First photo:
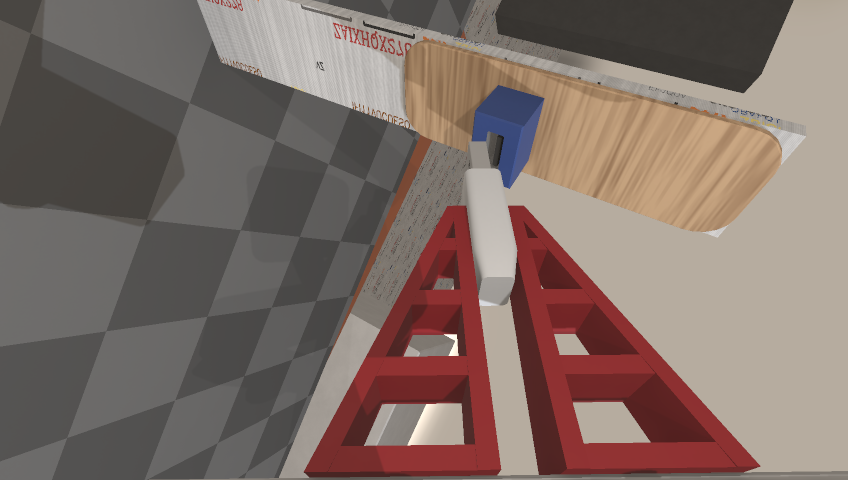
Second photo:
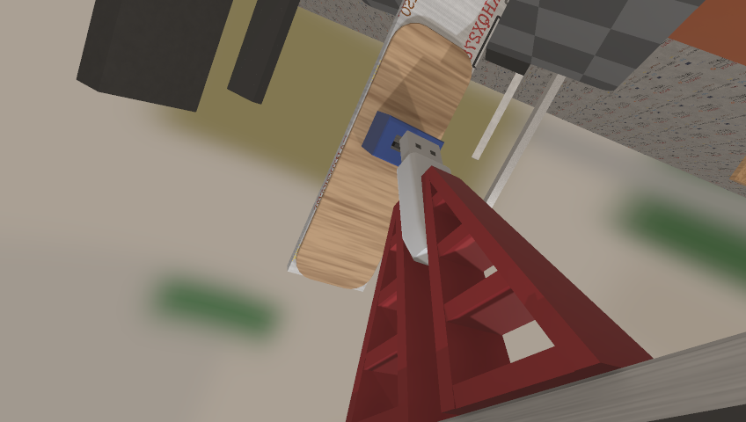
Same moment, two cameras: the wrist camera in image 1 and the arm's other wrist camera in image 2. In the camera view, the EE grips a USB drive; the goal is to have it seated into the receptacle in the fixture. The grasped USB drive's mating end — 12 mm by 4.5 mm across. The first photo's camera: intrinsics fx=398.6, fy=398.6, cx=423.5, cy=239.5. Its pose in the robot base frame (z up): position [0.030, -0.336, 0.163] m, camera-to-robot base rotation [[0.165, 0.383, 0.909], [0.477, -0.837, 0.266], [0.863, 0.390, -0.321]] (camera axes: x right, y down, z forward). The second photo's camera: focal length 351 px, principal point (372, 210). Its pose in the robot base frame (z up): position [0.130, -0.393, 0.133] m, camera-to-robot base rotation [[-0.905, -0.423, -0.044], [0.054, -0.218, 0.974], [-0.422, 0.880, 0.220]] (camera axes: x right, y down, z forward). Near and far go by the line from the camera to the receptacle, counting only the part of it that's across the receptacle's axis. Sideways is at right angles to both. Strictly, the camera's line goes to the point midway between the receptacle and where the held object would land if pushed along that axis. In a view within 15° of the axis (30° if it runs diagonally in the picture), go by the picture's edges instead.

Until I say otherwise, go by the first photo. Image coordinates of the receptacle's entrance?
(492, 152)
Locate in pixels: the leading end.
(474, 159)
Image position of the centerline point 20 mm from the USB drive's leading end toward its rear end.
(483, 212)
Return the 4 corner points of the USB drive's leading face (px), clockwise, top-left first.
(468, 140), (486, 140), (480, 176), (464, 176)
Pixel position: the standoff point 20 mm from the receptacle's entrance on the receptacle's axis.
(459, 196)
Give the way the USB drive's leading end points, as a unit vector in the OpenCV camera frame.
[-0.01, -0.76, 0.65]
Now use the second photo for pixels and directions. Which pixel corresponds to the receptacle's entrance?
(409, 148)
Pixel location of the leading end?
(419, 142)
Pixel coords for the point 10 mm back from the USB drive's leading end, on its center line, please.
(422, 164)
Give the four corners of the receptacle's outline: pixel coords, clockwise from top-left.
(396, 134), (428, 149), (421, 162), (390, 147)
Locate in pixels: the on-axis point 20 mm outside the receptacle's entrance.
(435, 162)
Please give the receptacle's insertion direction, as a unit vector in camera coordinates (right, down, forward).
[-0.26, -0.35, 0.90]
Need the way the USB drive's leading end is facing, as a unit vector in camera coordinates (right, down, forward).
[-0.01, -0.76, 0.65]
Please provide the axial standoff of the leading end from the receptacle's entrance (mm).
5.1 mm
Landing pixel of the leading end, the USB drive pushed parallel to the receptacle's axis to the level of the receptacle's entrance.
(413, 140)
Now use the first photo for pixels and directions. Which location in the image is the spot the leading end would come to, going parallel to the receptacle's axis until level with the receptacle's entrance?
(482, 149)
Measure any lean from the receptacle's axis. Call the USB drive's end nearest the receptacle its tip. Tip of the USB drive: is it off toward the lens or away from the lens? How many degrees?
Away from the lens, 14°
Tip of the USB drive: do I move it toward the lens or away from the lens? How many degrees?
Toward the lens, 14°
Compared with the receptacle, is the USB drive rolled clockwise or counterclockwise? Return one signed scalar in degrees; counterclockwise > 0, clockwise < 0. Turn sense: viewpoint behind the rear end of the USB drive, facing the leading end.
0
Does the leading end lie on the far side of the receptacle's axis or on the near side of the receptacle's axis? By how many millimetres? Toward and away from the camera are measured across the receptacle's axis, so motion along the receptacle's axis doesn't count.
far side, 1.2 mm
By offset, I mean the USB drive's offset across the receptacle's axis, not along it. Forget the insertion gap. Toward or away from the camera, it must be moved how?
Toward the camera
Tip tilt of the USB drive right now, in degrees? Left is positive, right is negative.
+28°
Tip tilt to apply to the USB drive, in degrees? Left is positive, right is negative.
-28°
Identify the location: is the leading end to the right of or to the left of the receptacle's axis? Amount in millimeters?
left, 2.7 mm
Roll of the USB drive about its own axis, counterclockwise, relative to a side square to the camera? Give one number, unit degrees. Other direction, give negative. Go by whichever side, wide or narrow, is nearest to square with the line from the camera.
-13
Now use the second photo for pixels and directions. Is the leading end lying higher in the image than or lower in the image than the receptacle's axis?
higher
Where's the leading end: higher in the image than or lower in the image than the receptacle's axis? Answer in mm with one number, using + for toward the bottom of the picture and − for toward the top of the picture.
-2.9
